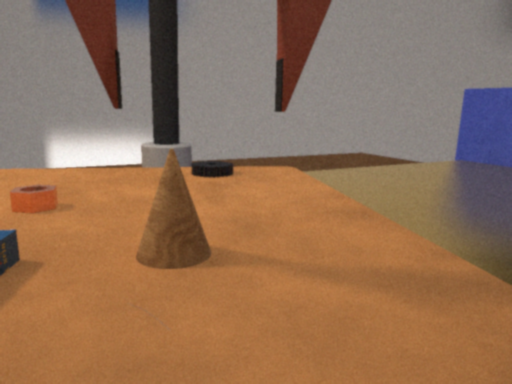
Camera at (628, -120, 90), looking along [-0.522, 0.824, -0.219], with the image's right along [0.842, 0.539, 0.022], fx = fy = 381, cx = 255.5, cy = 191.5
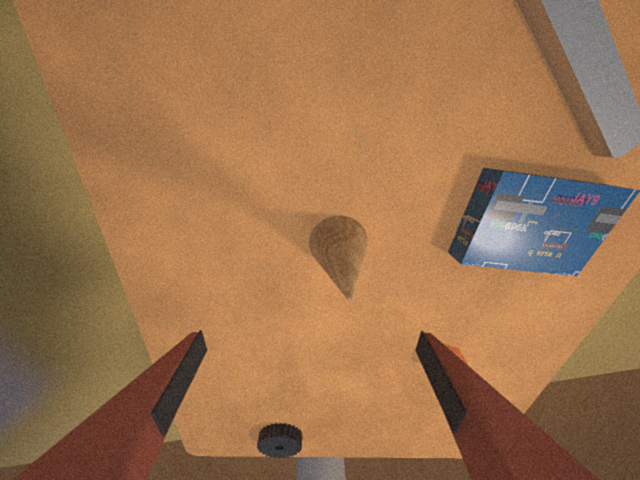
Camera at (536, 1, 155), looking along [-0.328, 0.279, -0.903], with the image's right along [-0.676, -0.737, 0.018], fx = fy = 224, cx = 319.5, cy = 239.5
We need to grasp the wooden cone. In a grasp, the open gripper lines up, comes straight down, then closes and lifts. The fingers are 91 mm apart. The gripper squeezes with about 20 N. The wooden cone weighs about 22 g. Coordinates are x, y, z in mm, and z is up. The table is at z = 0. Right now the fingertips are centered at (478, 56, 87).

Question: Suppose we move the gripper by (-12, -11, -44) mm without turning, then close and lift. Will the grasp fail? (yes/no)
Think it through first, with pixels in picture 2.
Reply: Open fingertips: (266, 280) and (414, 281)
Their height above the table: 42 mm
Way in: clear.
The fingers overlap it by 22 mm from their tips.
Width at the pads: 16 mm
Once gripped, the pads press on it about 20° from head-on.
Weight: about 22 g
Center of mass: (340, 254), 3 mm horizontally from the middle of where it's gripped
The pads can hold that.
Answer: no

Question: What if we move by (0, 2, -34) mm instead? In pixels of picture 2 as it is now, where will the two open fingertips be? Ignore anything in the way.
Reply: (230, 291) and (391, 292)

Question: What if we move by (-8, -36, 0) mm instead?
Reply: (276, 304) and (505, 306)

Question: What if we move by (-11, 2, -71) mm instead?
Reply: (259, 268) and (383, 269)

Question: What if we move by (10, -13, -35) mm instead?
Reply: (233, 262) and (402, 264)

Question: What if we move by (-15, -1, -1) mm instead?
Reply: (234, 355) and (435, 355)

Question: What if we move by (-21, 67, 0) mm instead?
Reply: (165, 421) and (334, 420)

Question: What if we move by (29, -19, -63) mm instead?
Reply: (229, 214) and (377, 217)

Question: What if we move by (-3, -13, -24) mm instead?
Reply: (246, 291) and (423, 292)
